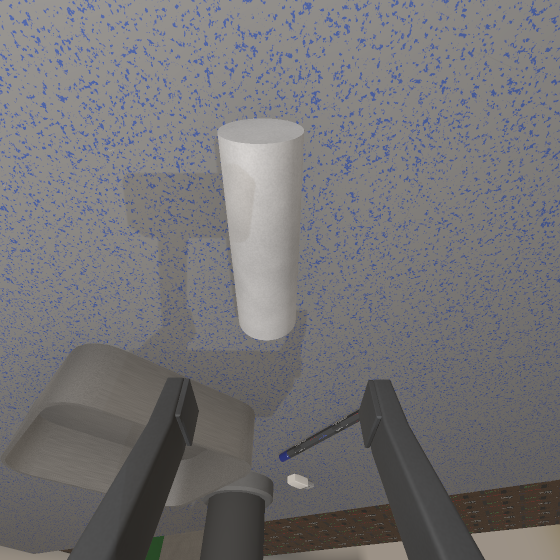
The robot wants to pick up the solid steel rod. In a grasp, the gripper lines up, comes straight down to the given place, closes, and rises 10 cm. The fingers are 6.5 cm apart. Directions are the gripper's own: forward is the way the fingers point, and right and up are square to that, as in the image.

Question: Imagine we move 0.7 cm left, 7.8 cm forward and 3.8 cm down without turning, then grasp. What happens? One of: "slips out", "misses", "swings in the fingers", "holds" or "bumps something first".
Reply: swings in the fingers

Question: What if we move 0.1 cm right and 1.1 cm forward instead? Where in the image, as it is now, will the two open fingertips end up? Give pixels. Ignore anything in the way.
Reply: (202, 370) and (360, 372)

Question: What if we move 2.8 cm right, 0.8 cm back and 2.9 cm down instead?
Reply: (268, 450) and (421, 451)

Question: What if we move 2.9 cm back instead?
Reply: (175, 475) and (377, 477)
